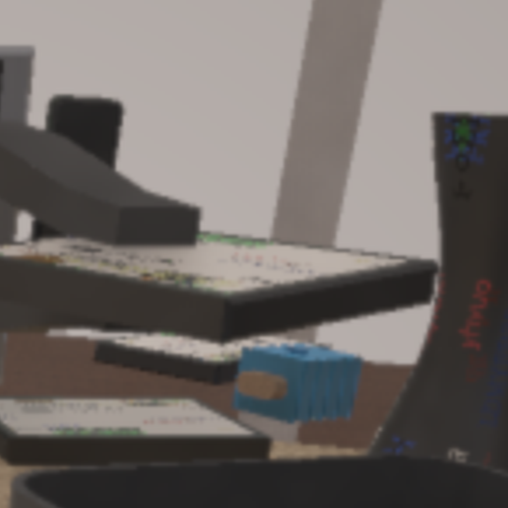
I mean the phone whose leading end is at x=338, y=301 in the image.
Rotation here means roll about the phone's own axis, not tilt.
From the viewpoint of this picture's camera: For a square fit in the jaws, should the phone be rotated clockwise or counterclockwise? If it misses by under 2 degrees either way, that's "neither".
Clockwise
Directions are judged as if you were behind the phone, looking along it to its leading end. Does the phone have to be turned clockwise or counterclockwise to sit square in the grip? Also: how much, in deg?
4 degrees counterclockwise
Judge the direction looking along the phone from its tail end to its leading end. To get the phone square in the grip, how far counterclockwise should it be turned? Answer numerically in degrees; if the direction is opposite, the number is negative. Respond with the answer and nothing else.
4
